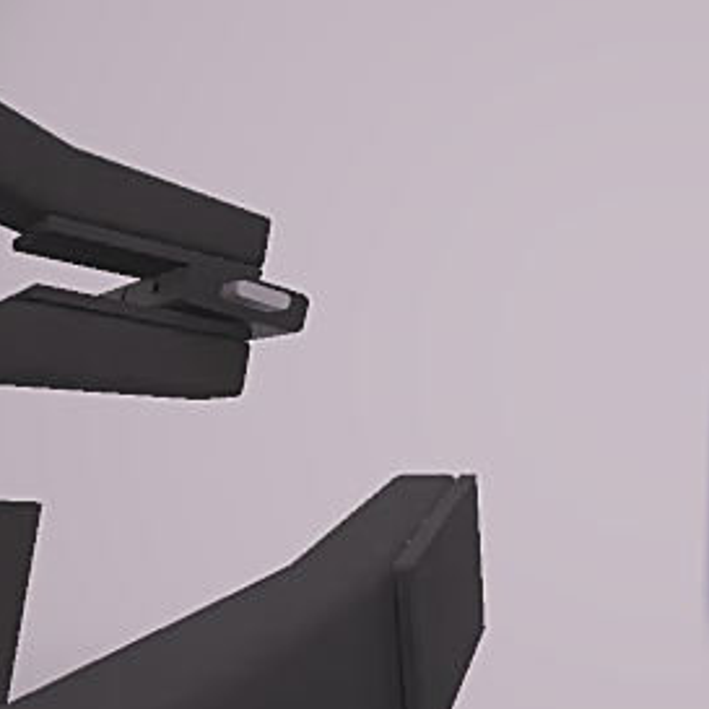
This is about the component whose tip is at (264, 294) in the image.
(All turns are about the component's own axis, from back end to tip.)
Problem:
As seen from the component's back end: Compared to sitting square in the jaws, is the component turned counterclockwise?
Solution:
Yes

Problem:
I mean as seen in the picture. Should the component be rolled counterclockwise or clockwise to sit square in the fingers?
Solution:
Counterclockwise

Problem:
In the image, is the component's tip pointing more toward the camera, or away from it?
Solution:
Toward
